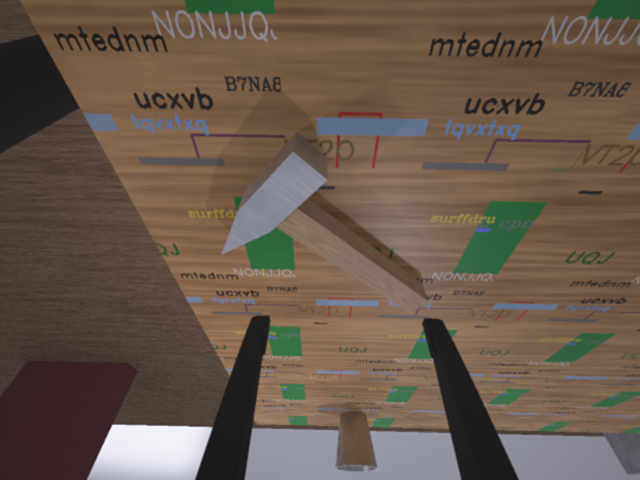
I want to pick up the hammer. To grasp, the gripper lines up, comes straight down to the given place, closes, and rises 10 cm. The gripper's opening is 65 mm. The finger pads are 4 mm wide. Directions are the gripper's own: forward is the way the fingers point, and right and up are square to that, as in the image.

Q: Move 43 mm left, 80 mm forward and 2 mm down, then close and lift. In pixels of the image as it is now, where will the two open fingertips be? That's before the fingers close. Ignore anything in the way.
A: (220, 205) and (322, 206)

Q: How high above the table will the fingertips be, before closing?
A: 16 mm

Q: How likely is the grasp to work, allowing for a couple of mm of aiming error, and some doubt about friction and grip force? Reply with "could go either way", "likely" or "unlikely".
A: could go either way
